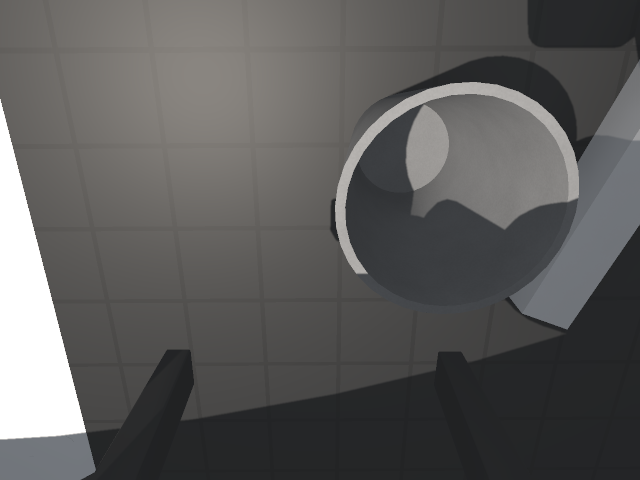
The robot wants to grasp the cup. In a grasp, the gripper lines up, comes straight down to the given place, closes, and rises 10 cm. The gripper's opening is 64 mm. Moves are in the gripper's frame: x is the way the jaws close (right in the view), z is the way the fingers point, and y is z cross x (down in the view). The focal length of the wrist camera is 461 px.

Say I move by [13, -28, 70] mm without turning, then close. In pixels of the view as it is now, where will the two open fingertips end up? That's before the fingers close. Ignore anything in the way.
[265, 190] and [432, 192]

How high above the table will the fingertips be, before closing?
92 mm

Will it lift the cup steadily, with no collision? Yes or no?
Yes

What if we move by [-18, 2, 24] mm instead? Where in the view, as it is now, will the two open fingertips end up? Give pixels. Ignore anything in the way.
[153, 321] and [358, 323]

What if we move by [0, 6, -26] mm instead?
[163, 468] and [462, 469]

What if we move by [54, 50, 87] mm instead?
[359, 337] and [492, 339]

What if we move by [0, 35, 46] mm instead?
[231, 367] and [397, 368]

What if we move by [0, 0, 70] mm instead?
[236, 256] and [395, 258]

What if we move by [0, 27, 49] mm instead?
[231, 344] and [398, 345]
